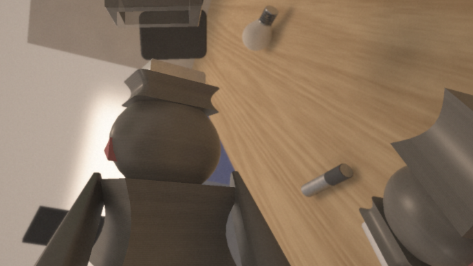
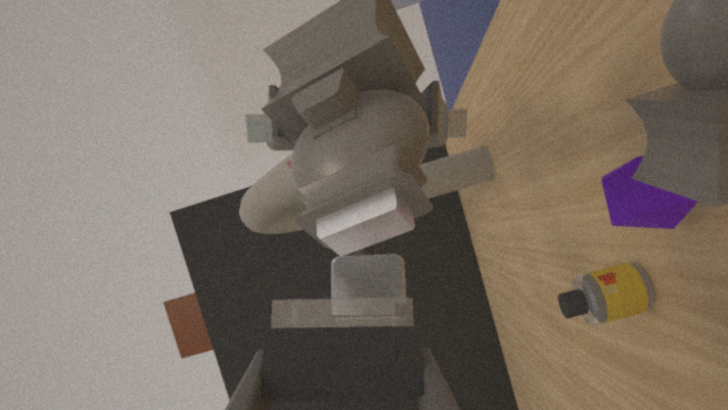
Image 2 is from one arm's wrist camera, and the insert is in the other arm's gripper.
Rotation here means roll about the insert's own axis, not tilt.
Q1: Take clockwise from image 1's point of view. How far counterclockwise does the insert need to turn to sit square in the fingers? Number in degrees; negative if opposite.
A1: 28
